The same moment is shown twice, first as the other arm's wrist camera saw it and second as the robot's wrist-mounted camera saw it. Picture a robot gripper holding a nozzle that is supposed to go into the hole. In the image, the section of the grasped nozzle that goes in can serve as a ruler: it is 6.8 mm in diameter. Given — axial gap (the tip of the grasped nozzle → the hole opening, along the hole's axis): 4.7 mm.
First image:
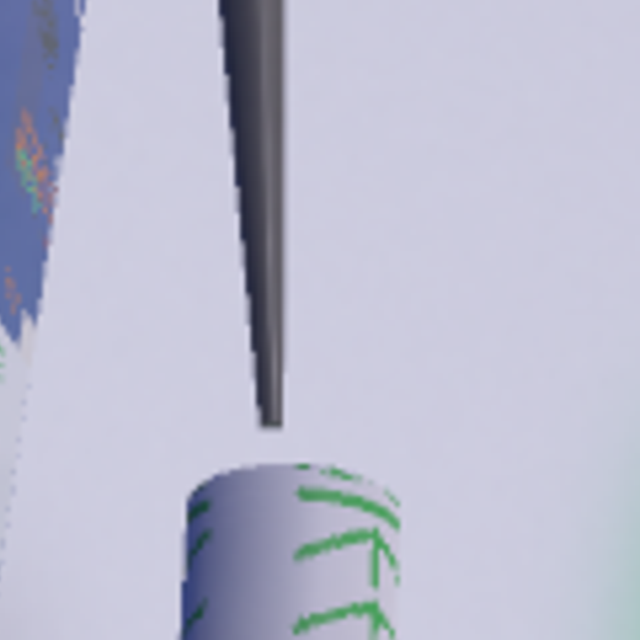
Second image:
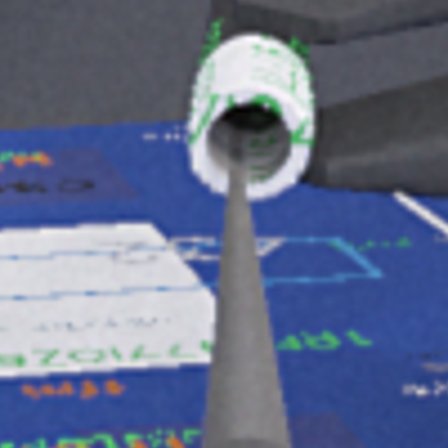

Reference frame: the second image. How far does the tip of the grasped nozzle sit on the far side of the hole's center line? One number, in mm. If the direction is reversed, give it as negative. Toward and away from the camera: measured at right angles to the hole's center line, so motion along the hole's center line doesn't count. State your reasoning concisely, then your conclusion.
The second image: leading end at (236, 173), hole at (248, 143)
The first image: leading end at (271, 426), hole at (293, 500)
Let g be the gap along the axis, d the offset away from the second image's camera, and s the offset to the right in the second image
s ≈ -0.9 mm
In the second image it looks 2.7 mm out along the axis: 0.3 g + 0.95 d + 0.01 s = 2.7
In the first image it looks 4.1 mm out along the axis: 0.93 g - 0.01 d + 0.36 s = 4.1
Solving: g = 4.8 mm, d = 1.3 mm
Answer: 1.3
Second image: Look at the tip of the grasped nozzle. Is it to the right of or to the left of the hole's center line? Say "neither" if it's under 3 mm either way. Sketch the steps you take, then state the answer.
Leading end at (236, 173), hole at (248, 143)
Gap along the axis ≈ 4.7 mm
Pushed straight in, it lands at (237, 157)
Its miss has a component of 9.5 px left
Scale that way ≈ 10.67 px/mm
Offset = 9.5 / 10.67 = 0.9 mm
Answer: neither
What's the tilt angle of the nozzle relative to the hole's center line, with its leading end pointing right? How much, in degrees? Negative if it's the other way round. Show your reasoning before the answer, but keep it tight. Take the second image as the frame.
Leading end at (236, 173)
30 mm back along its center line: (241, 322)
If it were straight, that would be at (224, 293)
The difference has a component of 19.5 px right
At about 12.65 px/mm, that's 19.5 / 12.65 = 1.5 mm
Its back end leans asin(1.5 / 30) = 3° that way, so its leading end points left
Answer: -3
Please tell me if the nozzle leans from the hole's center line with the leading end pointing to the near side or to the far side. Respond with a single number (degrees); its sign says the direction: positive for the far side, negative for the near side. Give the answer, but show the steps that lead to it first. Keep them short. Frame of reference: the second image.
If it were straight, the nozzle would be seen about 18° from end-on
It's seen about 23° from end-on
Its back end leans 23 - 18 = 5° to the far side, so its leading end points to the near side
Answer: -5
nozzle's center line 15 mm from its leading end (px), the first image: (260, 179)
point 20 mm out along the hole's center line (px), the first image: (305, 173)
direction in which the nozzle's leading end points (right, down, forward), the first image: [0.02, 0.96, -0.29]
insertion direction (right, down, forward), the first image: [-0.07, 0.94, -0.33]
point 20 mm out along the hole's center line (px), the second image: (242, 215)
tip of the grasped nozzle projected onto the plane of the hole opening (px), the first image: (268, 505)
